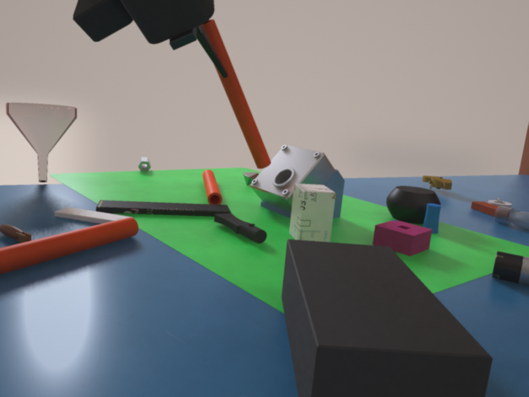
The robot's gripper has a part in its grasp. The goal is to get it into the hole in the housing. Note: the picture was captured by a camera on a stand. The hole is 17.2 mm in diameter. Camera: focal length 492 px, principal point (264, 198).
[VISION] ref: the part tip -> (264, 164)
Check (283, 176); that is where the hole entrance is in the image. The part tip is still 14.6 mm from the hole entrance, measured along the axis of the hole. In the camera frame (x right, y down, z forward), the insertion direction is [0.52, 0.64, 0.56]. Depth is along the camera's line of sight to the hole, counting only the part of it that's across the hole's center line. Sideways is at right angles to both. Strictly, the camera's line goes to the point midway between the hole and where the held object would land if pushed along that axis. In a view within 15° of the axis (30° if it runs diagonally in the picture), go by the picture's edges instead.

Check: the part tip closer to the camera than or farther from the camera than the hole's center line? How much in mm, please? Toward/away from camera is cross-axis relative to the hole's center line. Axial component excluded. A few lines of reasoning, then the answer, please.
Tip at (264, 164), hole at (283, 176)
Gap along the axis ≈ 14.6 mm
Pushed straight in, it lands at (272, 175)
Its miss has a component of 7.5 px farther from the camera
Scale that way ≈ 0.6 px/mm
Offset = 7.5 / 0.6 = 12.5 mm
So: Farther, 12.5 mm

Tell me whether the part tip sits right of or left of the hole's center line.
Left

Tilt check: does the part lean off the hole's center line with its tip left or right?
Left

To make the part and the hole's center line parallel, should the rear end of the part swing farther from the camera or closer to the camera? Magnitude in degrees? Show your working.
Tip at (264, 164)
50 mm back along its center line: (243, 115)
If it were straight, that would be at (233, 124)
The difference has a component of 2.2 px farther from the camera
At about 0.51 px/mm, that's 2.2 / 0.51 = 4.3 mm
Its rear end leans asin(4.3 / 50) = 5° that way, so its tip points closer to the camera
So: Closer, 5 deg

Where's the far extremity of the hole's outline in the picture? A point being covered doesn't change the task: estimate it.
(279, 172)

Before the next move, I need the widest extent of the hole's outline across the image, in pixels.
19 px

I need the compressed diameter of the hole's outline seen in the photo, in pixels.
11 px

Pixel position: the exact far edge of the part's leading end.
(261, 162)
